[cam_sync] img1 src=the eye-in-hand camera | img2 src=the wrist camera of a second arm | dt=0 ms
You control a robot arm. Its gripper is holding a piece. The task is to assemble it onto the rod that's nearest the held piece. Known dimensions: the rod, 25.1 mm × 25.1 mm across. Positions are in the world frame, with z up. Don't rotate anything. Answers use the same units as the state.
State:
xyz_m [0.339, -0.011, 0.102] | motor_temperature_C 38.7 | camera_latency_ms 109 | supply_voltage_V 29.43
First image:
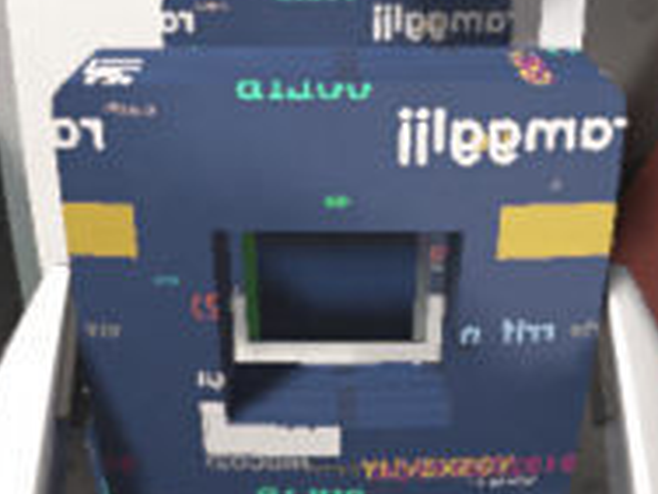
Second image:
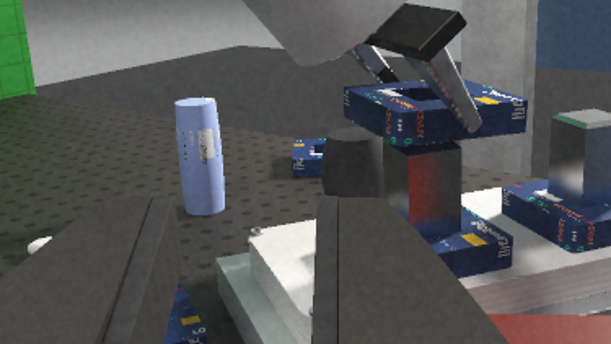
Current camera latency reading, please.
109 ms
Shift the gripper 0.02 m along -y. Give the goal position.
[0.339, -0.031, 0.102]
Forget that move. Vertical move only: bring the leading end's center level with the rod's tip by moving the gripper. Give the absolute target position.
[0.339, -0.011, 0.095]
